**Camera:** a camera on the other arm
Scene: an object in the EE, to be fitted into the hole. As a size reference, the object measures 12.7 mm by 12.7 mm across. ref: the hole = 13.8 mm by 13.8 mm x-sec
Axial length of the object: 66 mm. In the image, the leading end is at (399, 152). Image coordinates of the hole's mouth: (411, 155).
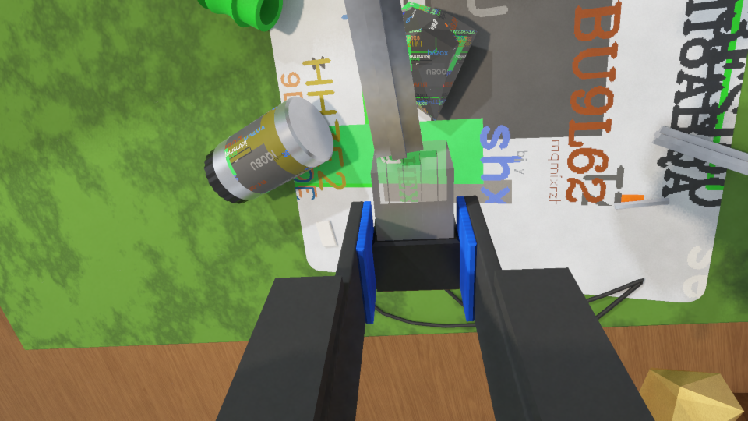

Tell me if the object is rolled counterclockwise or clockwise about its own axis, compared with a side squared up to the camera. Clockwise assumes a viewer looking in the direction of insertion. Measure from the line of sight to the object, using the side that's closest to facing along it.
clockwise
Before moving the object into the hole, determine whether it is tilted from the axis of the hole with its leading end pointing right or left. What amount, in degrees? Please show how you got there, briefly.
Leading end at (399, 152)
30 mm back along its center line: (378, 32)
If it were straight, that would be at (392, 31)
The difference has a component of 14.2 px left
At about 4.24 px/mm, that's 14.2 / 4.24 = 3.3 mm
Its tail end leans asin(3.3 / 30) = 6° that way, so its leading end points right
Answer: right, 6°
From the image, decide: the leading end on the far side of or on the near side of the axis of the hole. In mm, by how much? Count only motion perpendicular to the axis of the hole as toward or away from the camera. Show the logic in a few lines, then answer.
Leading end at (399, 152), hole at (411, 155)
Gap along the axis ≈ 1.0 mm
Pushed straight in, it lands at (400, 155)
Its miss has a component of 0.1 px to the far side
Scale that way ≈ 1.39 px/mm
Offset = 0.1 / 1.39 = 0.1 mm
Answer: far side, 0.1 mm
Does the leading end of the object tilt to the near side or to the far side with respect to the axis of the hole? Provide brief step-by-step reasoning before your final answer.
If it were straight, the object would be seen about 69° from end-on
It's seen about 74° from end-on
Its tail end leans 74 - 69 = 5° to the far side, so its leading end points to the near side
Answer: near side
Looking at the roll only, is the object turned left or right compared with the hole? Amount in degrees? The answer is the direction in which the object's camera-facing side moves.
0°
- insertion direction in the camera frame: [0.09, 0.87, 0.48]
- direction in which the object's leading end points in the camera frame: [0.20, 0.90, 0.39]
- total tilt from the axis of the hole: 8°
